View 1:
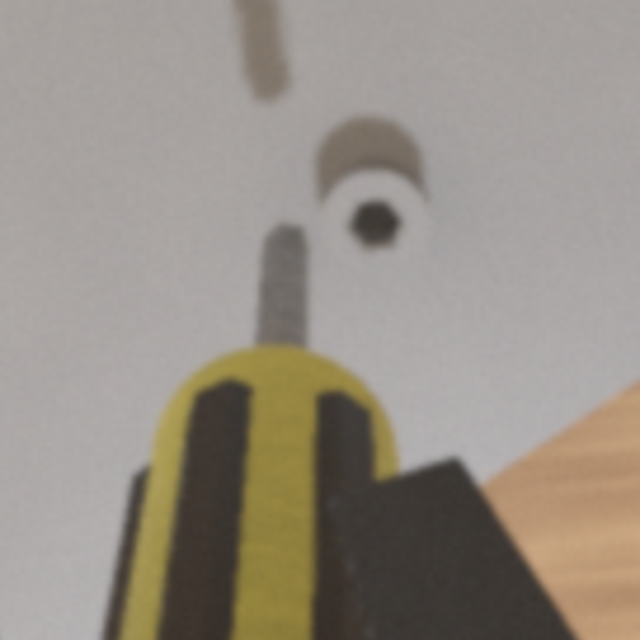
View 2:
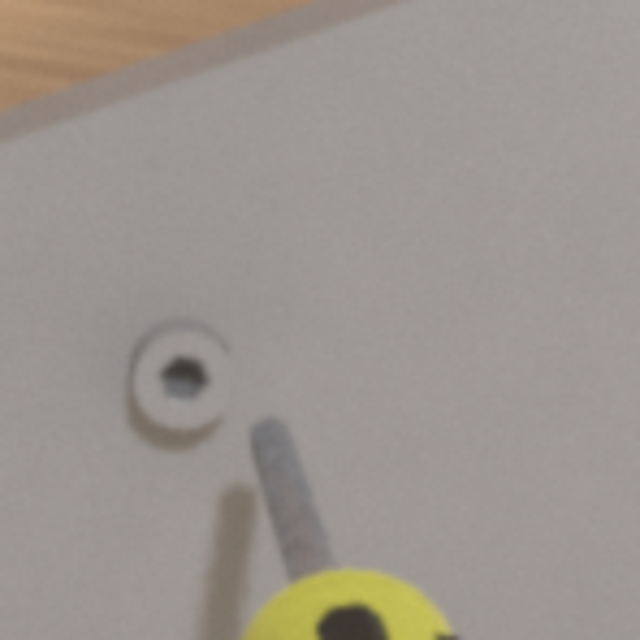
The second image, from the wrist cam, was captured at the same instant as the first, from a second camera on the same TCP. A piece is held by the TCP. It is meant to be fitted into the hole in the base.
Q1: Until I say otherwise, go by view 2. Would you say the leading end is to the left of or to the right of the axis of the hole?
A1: Right
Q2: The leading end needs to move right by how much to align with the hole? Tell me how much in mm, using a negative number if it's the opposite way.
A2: -5.0
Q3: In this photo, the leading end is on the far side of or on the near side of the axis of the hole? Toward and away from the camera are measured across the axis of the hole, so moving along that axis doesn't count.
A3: Far side
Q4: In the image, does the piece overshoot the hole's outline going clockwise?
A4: Yes.
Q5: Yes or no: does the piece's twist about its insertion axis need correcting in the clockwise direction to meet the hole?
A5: No
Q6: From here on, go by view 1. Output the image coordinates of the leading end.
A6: [286, 242]
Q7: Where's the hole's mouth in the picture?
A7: [375, 223]
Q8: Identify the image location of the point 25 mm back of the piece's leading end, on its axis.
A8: [280, 350]
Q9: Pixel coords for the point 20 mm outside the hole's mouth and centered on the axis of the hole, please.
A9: [380, 302]
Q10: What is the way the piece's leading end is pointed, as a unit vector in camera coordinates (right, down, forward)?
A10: [0.09, -0.17, 0.98]
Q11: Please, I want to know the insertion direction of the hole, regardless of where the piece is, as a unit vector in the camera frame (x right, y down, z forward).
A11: [0.09, -0.17, 0.98]
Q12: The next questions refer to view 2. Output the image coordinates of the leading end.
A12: [268, 435]
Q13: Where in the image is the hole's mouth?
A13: [184, 380]
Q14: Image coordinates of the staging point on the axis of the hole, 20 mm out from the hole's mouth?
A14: [204, 464]
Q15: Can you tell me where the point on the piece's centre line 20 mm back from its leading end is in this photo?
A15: [298, 527]
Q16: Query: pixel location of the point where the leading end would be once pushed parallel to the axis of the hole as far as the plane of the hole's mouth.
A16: [259, 406]
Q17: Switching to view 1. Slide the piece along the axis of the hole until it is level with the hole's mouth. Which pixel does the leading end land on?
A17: [287, 216]
